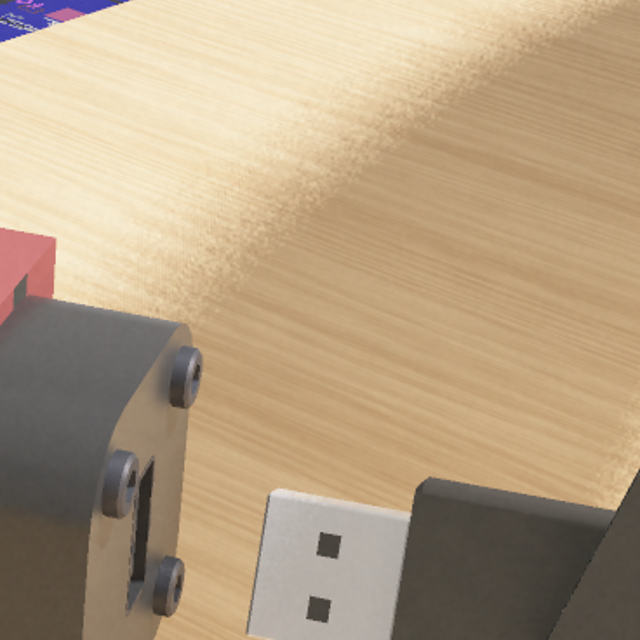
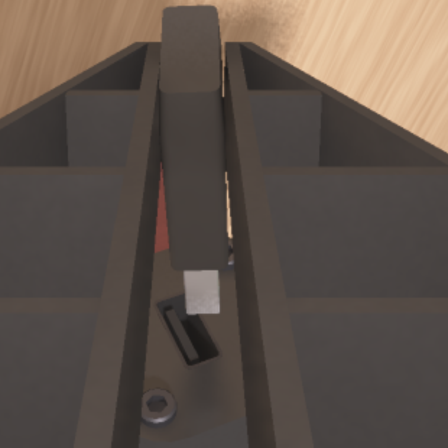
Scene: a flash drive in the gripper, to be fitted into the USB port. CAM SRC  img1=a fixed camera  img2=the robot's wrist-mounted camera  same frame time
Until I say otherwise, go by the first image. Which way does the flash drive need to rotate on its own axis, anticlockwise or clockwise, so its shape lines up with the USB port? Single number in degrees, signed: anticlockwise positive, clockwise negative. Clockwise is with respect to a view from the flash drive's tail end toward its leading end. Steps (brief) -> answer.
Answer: Across its leading end, its midline runs from (248, 632) to (271, 489)
Matched to the USB port, that would run from (254, 622) to (266, 498)
So it's rolled about 23° clockwise
=> 23

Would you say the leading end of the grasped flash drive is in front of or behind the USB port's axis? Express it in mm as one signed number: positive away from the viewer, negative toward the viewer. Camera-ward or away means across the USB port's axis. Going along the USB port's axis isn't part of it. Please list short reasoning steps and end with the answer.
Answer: The first image: leading end at (260, 561), USB port at (140, 535)
The second image: leading end at (202, 280), USB port at (187, 328)
Let g be the gap along the axis, d the offset away from the first image's camera, and s the offset downward in the first image
s ≈ 0.0 mm
In the first image it looks 10.2 mm out along the axis: 0.98 g + 0.21 d = 10.2
In the second image it looks 2.4 mm across the axis (right is positive): -0.98 d + 0.18 s = 2.4
Solving: g = 10.9 mm, d = -2.4 mm
=> -2.4

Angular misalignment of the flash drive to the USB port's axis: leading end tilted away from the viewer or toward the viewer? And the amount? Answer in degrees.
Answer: 1 degree toward
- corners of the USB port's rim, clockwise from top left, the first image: (153, 458), (143, 583), (127, 613), (136, 485)
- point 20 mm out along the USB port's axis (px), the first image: (369, 583)
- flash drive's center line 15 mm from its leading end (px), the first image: (438, 595)
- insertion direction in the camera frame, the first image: [-0.96, -0.16, 0.21]
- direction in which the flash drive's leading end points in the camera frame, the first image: [-0.97, -0.15, 0.19]
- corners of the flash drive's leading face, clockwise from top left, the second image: (186, 248), (218, 247), (220, 314), (186, 315)
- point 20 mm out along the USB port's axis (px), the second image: (184, 232)
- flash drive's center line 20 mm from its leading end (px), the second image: (197, 175)
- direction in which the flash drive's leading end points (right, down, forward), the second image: [0.04, 0.78, 0.63]
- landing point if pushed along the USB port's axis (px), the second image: (203, 330)
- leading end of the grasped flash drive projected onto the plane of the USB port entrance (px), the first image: (134, 534)
